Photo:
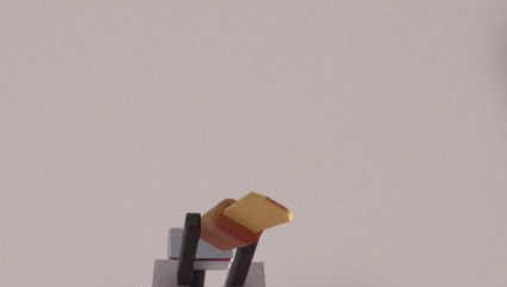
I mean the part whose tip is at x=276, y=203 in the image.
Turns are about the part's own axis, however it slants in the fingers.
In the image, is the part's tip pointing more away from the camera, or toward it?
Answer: toward

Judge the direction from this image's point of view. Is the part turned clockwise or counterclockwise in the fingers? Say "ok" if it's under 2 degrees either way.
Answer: clockwise

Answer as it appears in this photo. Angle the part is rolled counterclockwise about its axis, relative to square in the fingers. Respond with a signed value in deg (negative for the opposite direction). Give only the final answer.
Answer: -28.6

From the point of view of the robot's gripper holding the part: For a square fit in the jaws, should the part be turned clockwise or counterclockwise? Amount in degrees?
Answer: clockwise, 28.6 degrees

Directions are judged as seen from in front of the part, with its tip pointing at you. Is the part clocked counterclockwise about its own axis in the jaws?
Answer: no
